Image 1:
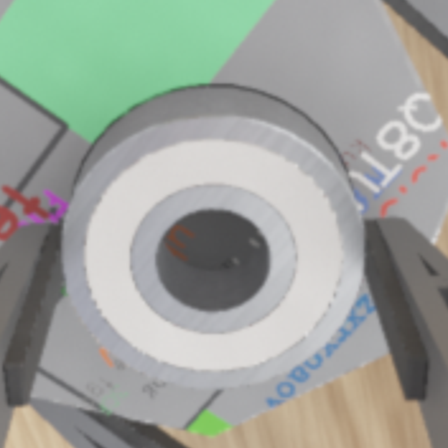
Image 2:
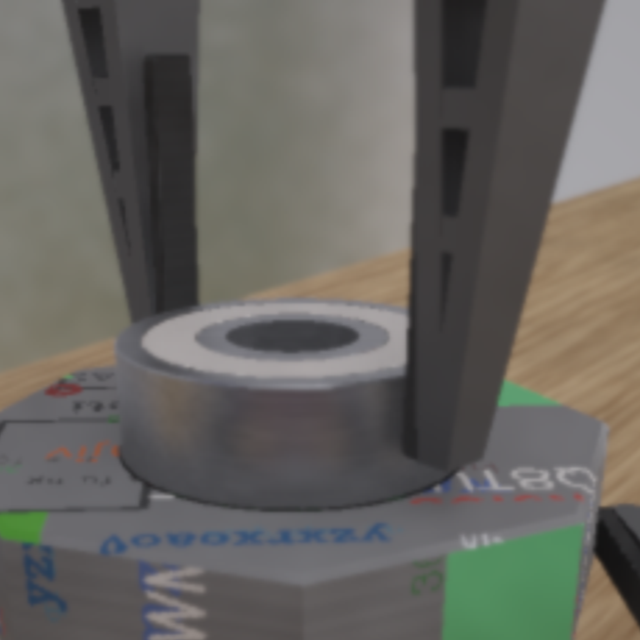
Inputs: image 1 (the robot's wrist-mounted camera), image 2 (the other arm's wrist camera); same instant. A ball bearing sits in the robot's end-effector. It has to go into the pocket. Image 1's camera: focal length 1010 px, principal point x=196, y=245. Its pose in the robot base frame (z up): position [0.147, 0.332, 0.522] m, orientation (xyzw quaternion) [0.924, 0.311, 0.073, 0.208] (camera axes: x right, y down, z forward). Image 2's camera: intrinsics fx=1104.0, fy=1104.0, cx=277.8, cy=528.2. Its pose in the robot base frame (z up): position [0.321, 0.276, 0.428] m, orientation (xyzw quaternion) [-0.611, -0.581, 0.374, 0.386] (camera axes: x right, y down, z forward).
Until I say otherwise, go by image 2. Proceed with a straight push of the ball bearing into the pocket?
Yes. It's lined up and straight, so slide it straight in.
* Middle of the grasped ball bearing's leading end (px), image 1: x=212, y=222
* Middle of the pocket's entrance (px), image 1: x=212, y=221
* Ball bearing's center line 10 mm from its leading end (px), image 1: x=213, y=249
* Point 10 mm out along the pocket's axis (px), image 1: x=213, y=249
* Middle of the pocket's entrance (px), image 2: x=292, y=444
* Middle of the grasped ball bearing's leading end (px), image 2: x=292, y=442
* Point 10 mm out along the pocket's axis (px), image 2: x=292, y=368
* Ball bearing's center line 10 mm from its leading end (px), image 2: x=292, y=366
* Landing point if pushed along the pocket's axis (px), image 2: x=292, y=444
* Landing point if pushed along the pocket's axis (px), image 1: x=212, y=222
